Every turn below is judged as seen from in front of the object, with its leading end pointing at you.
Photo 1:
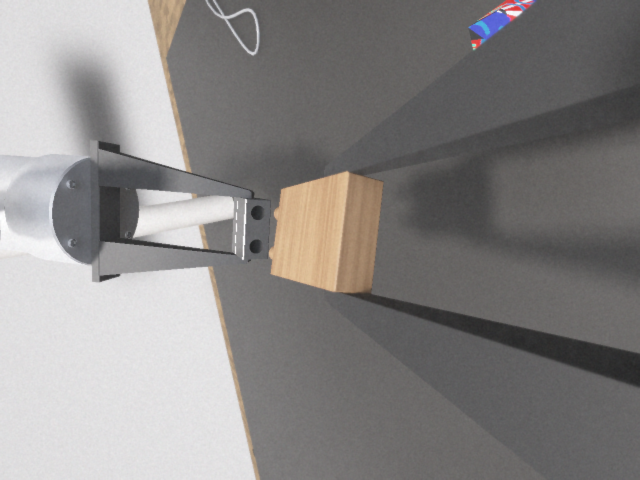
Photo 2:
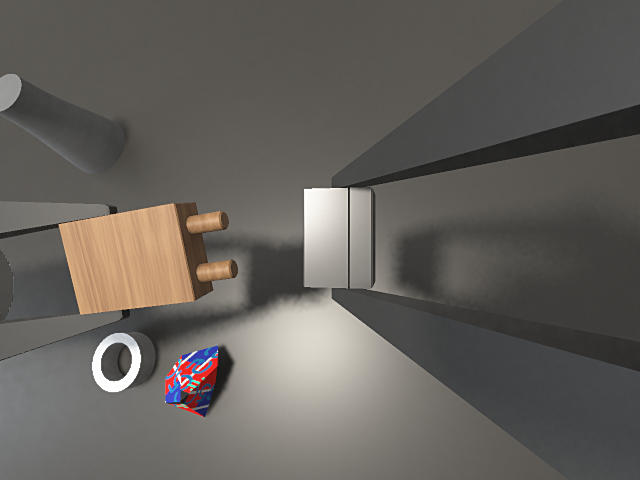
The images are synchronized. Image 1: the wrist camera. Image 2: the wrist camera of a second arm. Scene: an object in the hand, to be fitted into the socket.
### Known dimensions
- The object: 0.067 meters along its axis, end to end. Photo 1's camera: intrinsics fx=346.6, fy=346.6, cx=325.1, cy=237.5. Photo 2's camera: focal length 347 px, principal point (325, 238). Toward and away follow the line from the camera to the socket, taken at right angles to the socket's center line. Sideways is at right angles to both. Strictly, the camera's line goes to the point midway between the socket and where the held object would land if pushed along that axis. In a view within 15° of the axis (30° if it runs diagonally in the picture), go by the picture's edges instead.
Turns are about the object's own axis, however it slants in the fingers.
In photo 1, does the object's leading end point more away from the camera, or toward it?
away

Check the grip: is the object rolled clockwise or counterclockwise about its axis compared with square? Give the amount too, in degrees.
counterclockwise, 7°
